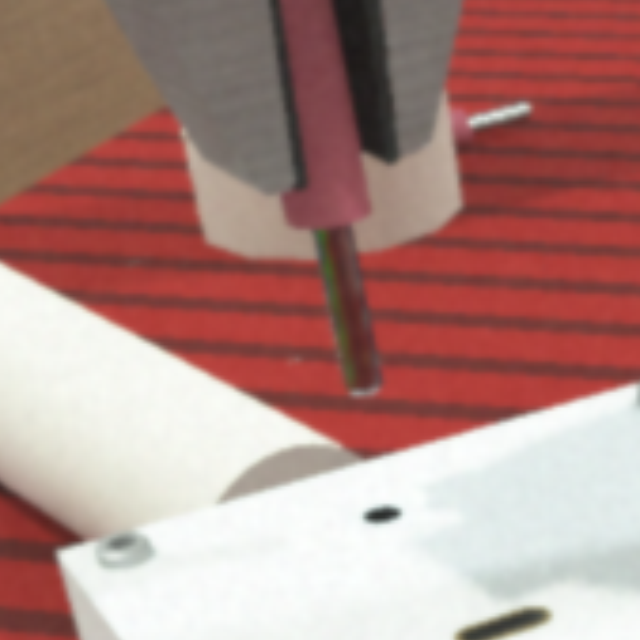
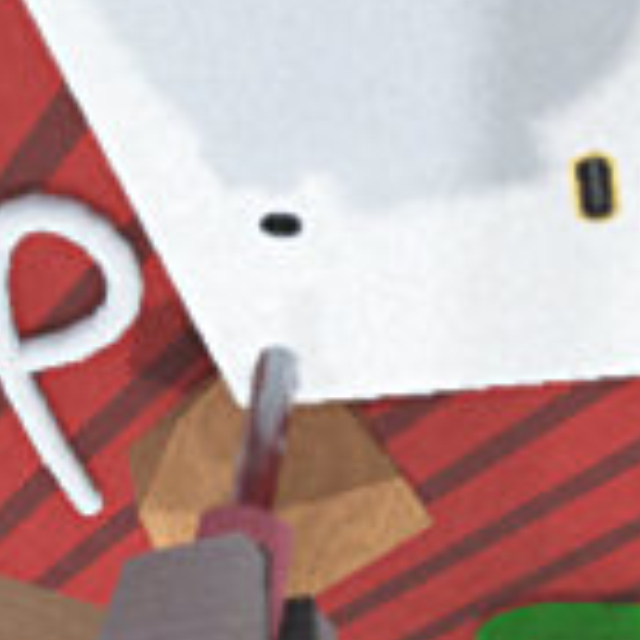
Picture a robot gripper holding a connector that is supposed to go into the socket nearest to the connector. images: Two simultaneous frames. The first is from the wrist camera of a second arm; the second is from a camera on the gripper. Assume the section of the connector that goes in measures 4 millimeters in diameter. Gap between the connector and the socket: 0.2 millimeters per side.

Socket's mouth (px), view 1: [382, 515]
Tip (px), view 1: [365, 390]
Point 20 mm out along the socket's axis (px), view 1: [351, 340]
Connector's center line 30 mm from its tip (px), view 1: [303, 93]
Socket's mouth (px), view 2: [281, 224]
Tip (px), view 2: [280, 352]
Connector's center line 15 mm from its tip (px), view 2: [252, 497]
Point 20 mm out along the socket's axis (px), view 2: [265, 403]
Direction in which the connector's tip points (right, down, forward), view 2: [0.17, -0.90, 0.40]
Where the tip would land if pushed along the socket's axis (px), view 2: [291, 222]
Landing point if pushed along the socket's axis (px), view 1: [387, 518]
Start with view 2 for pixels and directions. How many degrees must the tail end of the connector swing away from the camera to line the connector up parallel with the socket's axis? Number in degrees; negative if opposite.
-1.6
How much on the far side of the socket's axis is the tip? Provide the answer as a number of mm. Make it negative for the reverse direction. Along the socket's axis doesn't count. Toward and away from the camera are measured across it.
0
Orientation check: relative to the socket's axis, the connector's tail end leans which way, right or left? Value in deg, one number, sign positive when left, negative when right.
5.1
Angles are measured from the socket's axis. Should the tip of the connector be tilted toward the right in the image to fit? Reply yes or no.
no
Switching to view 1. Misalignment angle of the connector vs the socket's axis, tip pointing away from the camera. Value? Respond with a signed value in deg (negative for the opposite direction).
-5.0
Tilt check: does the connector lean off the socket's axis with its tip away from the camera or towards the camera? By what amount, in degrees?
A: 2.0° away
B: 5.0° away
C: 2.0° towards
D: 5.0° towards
D
